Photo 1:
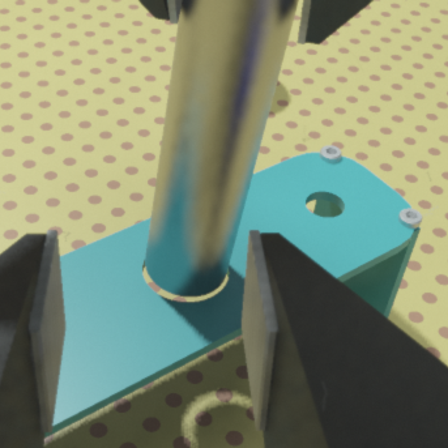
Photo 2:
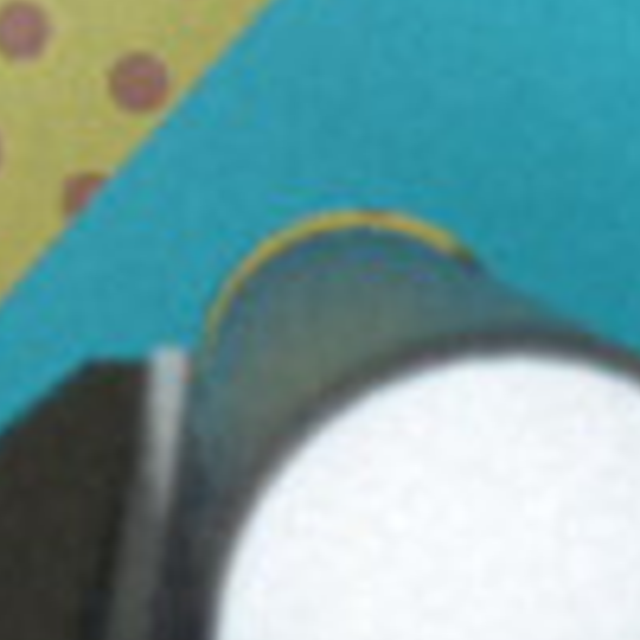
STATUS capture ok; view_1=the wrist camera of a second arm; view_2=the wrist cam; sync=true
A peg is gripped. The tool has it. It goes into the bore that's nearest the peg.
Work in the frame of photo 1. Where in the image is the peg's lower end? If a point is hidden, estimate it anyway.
(185, 267)

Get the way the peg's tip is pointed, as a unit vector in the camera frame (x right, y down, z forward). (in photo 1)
[-0.13, 0.61, 0.78]

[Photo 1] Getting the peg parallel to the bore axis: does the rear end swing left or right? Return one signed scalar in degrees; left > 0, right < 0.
5

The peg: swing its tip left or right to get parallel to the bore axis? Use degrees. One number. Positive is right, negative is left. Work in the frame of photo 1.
5

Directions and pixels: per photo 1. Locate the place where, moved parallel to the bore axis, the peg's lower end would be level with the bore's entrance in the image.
(185, 270)

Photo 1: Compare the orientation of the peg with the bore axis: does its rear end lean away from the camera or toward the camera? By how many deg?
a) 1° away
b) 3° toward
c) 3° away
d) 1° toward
b

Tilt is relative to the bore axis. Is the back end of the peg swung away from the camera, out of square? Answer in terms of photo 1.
No

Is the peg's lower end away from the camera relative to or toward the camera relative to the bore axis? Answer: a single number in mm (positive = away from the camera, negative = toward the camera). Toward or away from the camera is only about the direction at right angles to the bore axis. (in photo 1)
-0.4

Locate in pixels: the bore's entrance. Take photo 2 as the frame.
(359, 375)

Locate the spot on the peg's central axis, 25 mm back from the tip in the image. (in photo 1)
(200, 195)

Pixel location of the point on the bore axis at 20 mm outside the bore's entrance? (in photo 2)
(345, 392)

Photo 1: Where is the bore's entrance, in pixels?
(185, 269)

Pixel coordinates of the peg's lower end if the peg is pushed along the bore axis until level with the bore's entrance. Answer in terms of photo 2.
(359, 381)

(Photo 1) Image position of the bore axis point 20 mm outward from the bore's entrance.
(190, 209)

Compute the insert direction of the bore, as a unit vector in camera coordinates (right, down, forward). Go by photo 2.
[-0.04, -0.14, 0.99]

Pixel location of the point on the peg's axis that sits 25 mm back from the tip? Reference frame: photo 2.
(381, 421)

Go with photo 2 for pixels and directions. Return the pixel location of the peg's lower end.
(359, 382)

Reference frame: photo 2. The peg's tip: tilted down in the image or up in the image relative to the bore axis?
Up

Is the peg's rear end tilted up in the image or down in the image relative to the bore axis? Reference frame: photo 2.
Down
